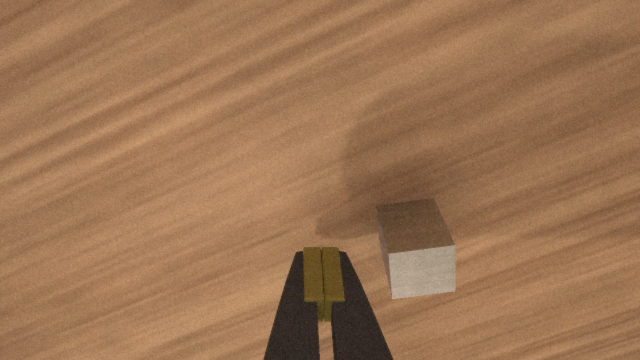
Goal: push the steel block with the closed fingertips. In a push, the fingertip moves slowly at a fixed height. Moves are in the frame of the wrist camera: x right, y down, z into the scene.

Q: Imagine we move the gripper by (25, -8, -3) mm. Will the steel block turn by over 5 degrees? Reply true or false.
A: true

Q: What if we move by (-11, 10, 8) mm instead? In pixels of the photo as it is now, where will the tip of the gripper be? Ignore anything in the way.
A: (293, 279)

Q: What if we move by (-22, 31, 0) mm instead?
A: (261, 340)

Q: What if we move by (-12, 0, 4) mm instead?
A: (288, 255)
